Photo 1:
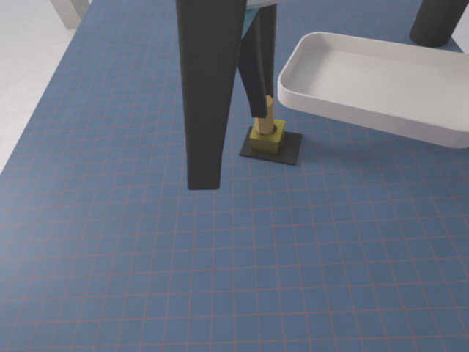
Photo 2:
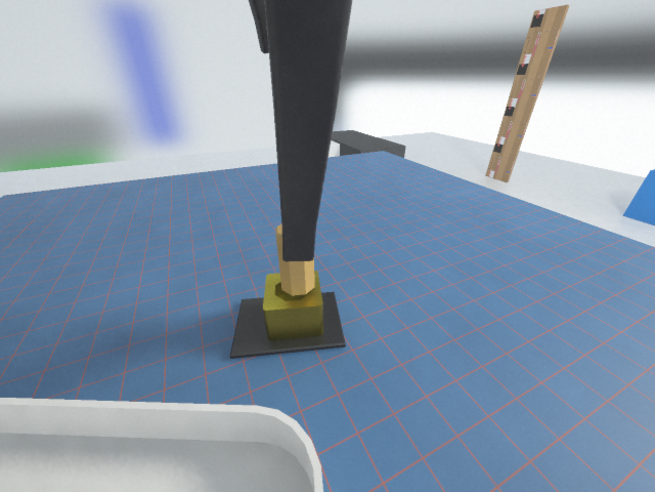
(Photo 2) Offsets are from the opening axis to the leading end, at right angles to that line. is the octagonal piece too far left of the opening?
no
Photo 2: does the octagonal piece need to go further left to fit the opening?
yes
